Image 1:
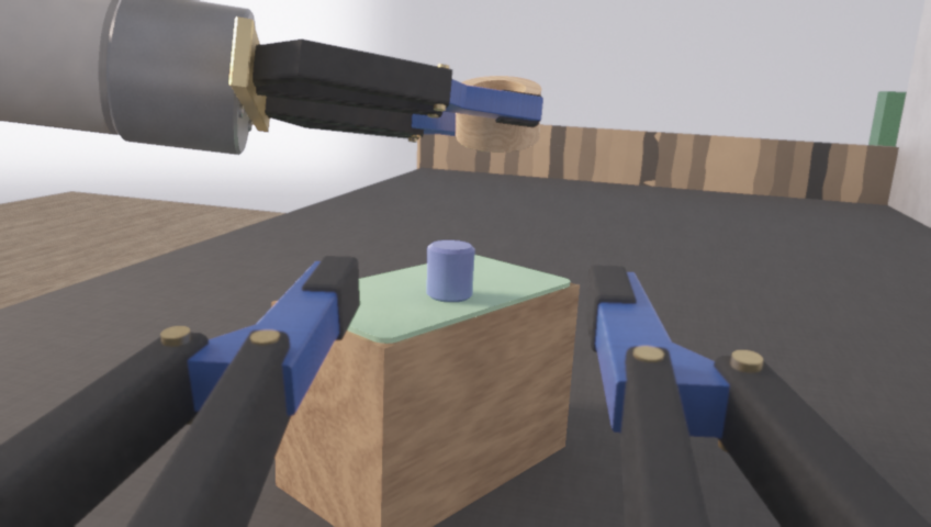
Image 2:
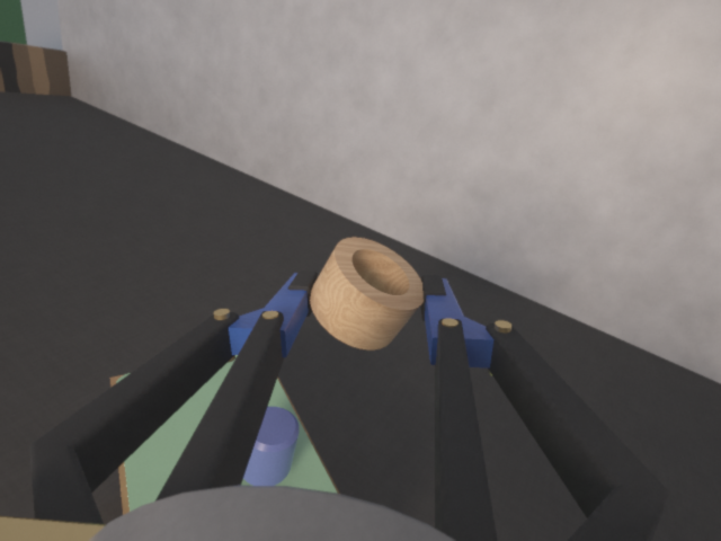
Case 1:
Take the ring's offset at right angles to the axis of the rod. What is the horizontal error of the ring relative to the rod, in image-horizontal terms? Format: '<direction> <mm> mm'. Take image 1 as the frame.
right 19 mm
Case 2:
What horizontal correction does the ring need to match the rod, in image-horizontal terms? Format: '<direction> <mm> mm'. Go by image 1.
left 19 mm
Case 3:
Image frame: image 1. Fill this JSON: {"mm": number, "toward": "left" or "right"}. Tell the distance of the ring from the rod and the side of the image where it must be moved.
{"mm": 19, "toward": "left"}
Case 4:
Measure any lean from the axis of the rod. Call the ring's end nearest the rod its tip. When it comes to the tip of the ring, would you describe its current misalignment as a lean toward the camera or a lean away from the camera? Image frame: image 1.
Away
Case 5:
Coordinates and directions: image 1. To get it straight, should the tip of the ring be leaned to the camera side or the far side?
Lean it 16° to the camera side.
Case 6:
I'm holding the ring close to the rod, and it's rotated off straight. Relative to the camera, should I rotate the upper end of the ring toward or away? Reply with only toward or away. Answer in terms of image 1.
away
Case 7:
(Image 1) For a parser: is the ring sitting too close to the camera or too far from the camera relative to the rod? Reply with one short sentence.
It is too close to the camera.
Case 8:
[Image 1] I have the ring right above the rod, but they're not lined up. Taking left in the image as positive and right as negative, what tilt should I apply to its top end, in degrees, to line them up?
-3°
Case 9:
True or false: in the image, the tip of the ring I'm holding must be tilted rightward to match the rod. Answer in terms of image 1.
False
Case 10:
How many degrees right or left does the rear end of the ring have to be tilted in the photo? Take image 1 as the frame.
3° right.
